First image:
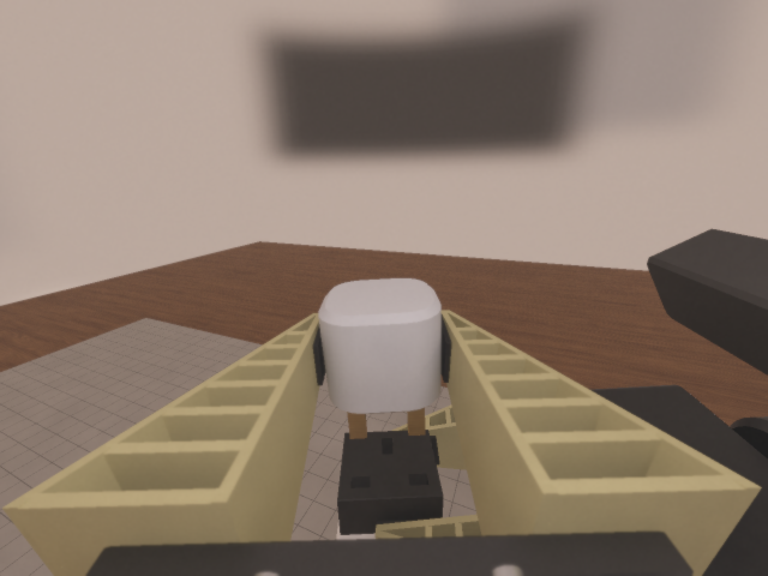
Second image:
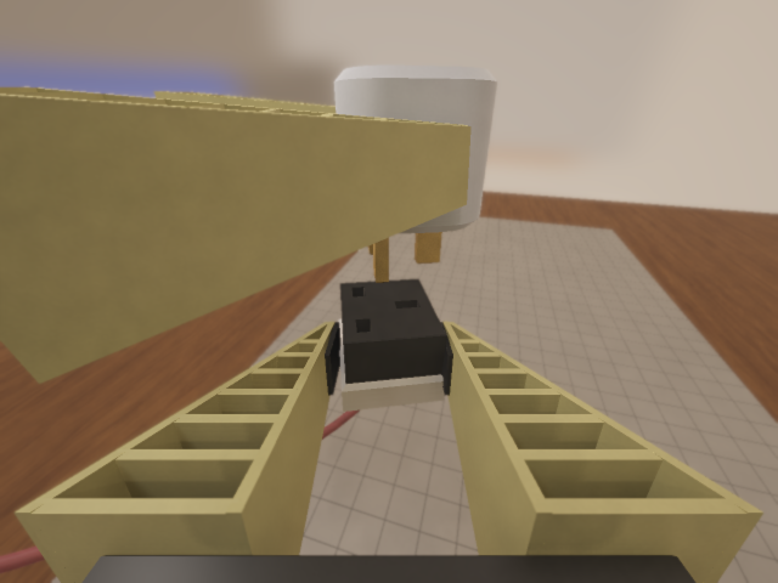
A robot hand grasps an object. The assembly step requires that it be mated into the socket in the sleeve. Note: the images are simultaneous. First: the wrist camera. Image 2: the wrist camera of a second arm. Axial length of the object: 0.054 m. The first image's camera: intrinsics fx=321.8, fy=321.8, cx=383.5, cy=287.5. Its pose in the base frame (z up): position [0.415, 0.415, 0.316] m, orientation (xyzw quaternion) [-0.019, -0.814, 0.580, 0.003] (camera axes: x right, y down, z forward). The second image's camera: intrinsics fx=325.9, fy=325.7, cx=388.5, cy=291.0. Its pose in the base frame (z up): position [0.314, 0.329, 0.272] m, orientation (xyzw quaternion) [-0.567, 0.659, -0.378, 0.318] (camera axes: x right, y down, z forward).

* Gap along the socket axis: 16.8 mm
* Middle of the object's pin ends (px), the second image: (405, 262)
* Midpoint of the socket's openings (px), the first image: (388, 460)
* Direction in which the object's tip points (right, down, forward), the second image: [0.00, 0.88, 0.48]
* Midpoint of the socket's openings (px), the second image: (387, 305)
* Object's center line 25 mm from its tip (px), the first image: (383, 363)
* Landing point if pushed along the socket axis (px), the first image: (387, 448)
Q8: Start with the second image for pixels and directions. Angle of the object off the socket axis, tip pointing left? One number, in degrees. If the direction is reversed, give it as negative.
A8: -1
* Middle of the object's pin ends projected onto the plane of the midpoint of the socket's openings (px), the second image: (403, 304)
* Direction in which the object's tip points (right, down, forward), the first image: [0.05, 0.94, 0.33]
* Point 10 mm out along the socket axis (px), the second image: (387, 281)
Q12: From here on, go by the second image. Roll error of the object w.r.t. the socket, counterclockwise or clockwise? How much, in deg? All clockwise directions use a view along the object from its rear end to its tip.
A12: 1° clockwise
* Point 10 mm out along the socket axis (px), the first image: (388, 440)
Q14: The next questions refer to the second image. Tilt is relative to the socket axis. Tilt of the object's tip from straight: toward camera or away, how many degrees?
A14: Toward, 2°
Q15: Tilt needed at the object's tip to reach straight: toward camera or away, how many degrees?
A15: Away, 2°
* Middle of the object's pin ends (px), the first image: (387, 416)
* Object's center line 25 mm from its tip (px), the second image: (407, 187)
